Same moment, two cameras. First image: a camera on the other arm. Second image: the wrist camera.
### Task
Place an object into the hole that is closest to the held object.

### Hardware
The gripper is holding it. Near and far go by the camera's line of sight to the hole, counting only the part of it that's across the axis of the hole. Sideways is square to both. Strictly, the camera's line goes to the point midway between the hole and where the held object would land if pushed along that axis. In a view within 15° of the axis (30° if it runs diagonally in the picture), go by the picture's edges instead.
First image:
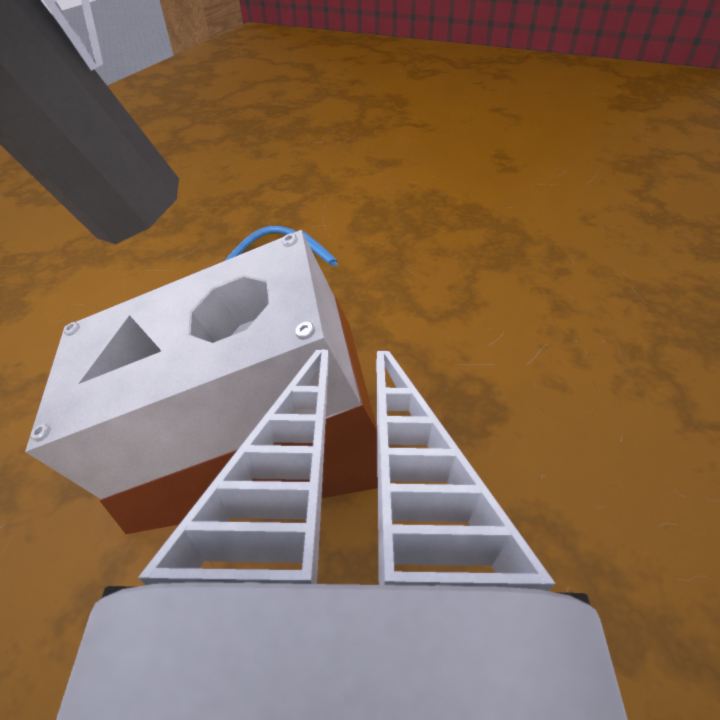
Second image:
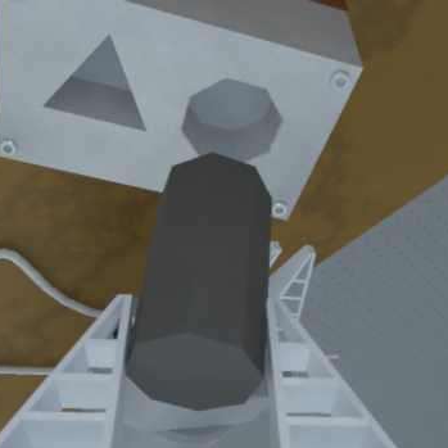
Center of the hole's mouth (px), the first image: [228, 307]
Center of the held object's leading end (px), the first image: [138, 208]
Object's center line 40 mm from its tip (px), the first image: [33, 91]
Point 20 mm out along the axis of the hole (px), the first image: [200, 267]
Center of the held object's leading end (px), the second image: [215, 198]
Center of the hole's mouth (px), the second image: [231, 125]
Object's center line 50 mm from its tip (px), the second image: [197, 337]
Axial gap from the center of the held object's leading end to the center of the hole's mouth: 46 mm
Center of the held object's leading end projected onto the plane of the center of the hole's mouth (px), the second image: [215, 110]
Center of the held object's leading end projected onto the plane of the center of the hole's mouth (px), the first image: [212, 306]
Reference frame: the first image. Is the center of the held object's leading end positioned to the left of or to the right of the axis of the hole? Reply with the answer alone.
Left
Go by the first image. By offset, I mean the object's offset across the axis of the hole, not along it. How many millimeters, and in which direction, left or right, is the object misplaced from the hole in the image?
5 mm, left
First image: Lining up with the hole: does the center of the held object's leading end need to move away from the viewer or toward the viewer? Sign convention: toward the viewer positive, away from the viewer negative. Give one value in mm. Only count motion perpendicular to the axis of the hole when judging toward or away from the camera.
6
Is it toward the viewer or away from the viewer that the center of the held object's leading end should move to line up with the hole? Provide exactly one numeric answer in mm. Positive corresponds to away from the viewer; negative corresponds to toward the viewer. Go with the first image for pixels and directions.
-6
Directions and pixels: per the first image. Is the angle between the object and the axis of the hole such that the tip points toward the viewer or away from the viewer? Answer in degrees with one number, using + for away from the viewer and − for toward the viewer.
1
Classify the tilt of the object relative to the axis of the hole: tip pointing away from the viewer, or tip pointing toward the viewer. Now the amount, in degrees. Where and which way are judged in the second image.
Toward, 1°
